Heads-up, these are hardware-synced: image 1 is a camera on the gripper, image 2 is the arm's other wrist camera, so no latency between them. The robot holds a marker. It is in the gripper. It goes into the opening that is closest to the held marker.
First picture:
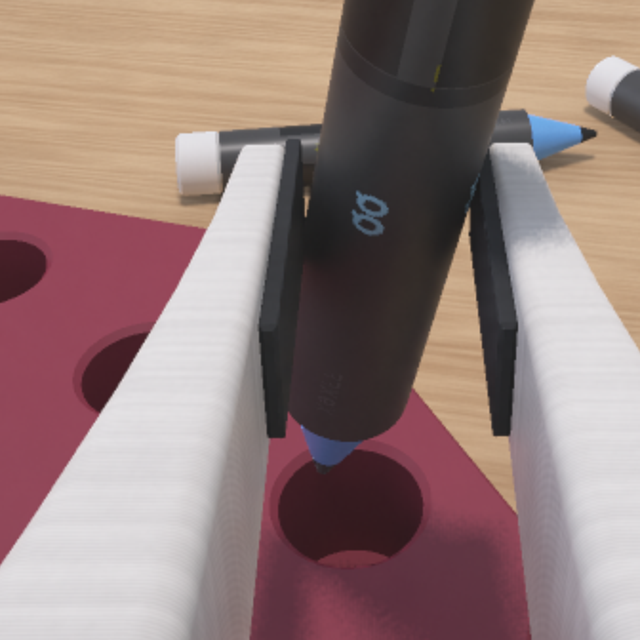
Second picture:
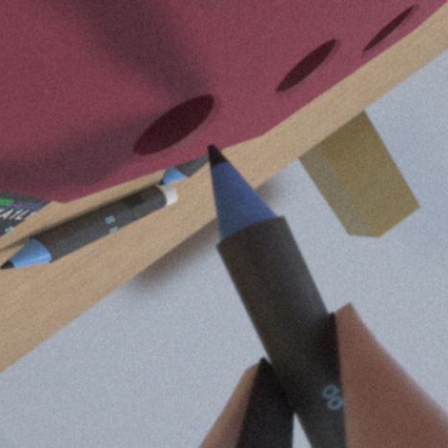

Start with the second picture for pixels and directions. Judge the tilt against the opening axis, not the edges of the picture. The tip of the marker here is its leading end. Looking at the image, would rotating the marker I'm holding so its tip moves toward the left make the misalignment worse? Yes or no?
No
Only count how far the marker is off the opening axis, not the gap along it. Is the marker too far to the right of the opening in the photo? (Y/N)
Y
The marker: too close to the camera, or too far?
Too close
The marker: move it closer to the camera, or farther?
Farther
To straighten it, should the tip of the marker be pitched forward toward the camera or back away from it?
The tip should be pitched forward toward the camera.
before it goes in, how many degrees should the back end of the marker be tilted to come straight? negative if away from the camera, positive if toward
-10°
